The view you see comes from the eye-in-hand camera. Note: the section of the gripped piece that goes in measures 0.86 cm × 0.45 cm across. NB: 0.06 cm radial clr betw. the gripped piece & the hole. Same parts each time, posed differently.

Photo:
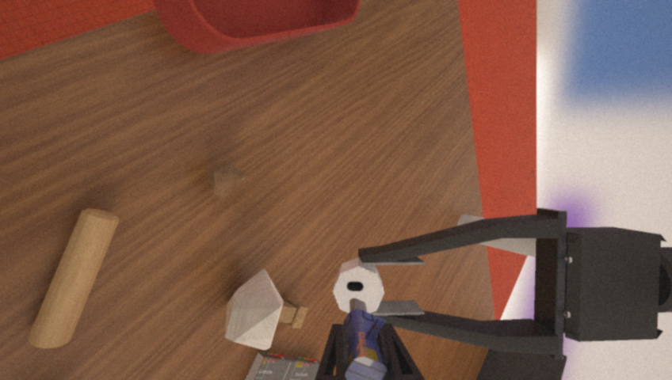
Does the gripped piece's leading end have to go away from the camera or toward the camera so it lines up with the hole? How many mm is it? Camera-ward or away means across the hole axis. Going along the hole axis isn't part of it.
2 mm away
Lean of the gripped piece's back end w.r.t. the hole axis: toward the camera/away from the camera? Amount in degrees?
15.9° away
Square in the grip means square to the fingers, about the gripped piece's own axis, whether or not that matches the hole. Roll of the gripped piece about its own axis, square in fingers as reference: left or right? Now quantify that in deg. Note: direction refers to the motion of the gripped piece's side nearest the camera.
26.5° right
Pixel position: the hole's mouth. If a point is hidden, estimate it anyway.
[355, 286]
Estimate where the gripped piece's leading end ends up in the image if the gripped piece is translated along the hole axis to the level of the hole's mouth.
[357, 283]
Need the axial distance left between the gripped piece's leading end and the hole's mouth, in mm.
30

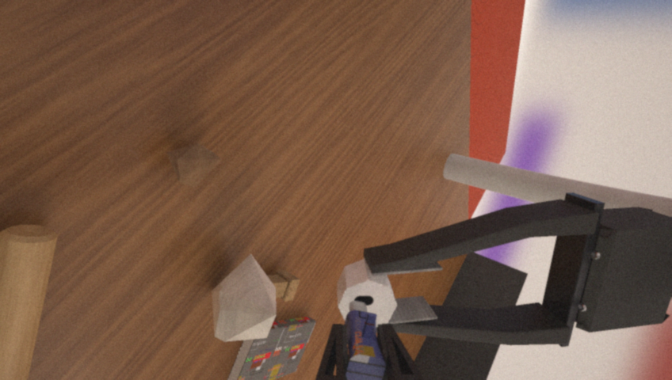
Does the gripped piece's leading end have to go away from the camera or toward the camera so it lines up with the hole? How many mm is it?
2 mm away
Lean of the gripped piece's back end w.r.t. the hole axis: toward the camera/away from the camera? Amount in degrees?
2.1° toward
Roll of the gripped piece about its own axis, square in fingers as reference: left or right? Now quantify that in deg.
12.4° right
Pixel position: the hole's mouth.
[363, 300]
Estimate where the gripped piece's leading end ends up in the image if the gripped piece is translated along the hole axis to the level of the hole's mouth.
[356, 298]
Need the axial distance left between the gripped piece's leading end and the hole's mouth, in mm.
5

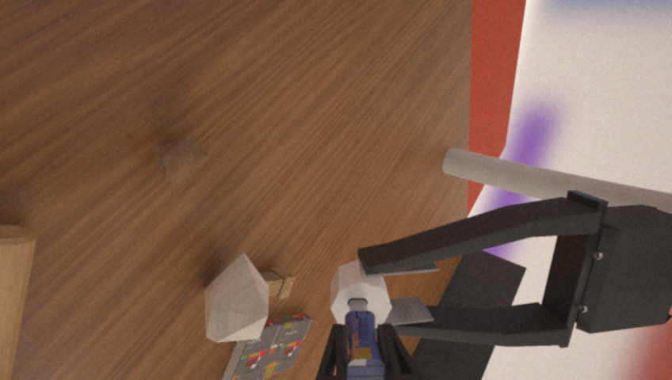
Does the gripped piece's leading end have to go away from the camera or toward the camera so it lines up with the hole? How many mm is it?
0 mm
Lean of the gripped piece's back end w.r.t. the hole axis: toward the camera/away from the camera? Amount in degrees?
0.0°
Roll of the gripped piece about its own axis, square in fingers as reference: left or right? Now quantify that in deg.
0.0°
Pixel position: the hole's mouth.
[357, 303]
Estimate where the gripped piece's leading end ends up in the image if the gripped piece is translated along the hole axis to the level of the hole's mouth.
[357, 303]
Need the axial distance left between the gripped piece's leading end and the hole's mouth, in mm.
0

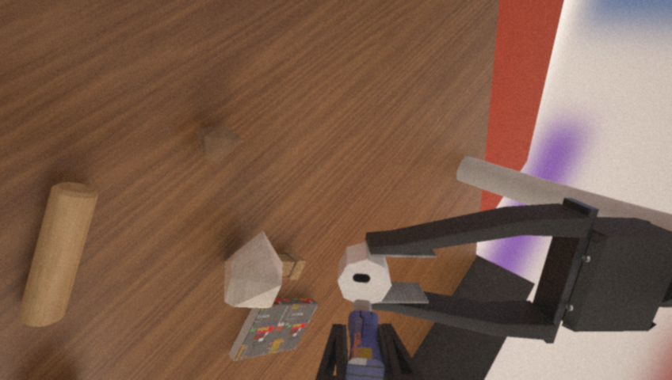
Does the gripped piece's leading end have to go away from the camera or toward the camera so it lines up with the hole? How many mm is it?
0 mm
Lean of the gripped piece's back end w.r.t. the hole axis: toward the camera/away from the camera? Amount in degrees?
0.1° toward
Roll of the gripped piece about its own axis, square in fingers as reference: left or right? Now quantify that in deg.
3.8° right
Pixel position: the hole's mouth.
[361, 278]
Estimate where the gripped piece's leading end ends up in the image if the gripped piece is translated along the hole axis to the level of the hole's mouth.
[361, 278]
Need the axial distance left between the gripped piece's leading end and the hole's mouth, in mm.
22

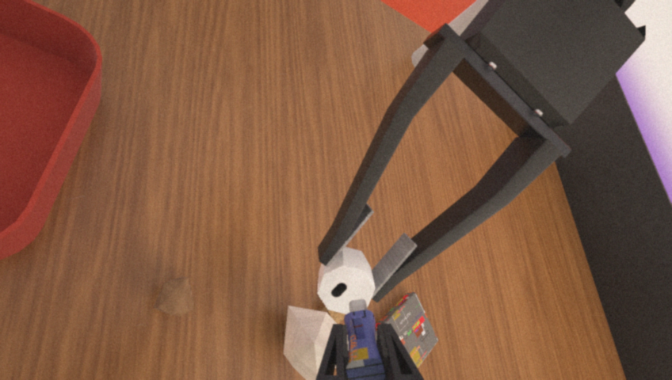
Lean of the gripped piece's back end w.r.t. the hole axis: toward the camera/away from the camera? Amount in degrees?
0.0°
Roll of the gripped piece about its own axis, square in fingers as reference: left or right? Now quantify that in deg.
10.8° left
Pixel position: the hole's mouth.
[339, 290]
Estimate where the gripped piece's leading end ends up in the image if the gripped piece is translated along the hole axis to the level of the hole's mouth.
[355, 289]
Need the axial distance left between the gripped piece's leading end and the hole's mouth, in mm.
11

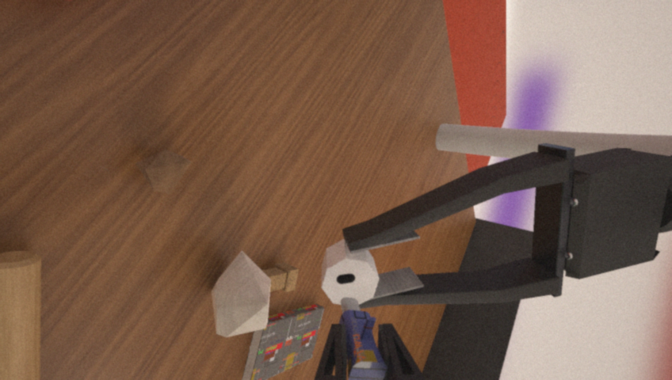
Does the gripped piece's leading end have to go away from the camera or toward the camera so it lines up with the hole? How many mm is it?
5 mm toward
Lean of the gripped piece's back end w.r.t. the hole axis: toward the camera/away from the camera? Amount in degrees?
3.6° away
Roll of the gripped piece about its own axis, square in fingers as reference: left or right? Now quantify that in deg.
13.6° right
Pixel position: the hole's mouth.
[345, 278]
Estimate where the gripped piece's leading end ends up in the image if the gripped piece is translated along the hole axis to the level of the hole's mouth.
[347, 286]
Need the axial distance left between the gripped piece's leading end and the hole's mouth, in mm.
11

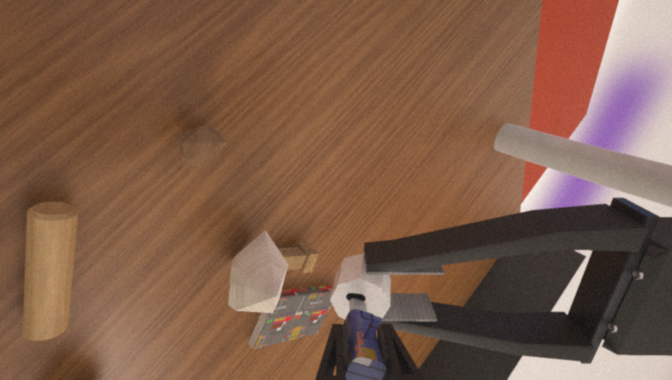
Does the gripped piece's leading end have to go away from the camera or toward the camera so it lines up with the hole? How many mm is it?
1 mm toward
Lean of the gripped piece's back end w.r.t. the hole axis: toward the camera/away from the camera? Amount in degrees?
7.4° toward
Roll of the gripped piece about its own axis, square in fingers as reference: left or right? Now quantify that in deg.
20.3° right
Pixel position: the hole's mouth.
[355, 297]
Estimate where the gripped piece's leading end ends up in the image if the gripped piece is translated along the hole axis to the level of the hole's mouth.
[358, 299]
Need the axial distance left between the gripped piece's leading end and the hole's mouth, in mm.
3

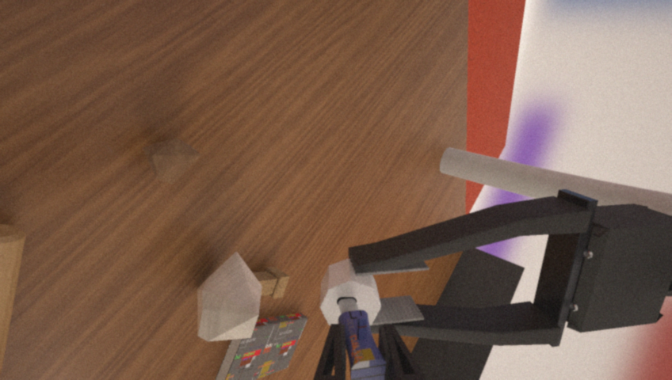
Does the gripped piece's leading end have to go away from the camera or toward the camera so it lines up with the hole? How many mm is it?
0 mm
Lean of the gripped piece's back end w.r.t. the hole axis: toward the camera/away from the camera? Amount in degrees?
2.7° away
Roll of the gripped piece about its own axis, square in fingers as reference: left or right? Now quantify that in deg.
0.2° right
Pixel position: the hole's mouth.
[346, 301]
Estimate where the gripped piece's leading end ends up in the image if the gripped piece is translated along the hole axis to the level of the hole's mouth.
[346, 301]
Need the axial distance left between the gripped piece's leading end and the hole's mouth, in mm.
1
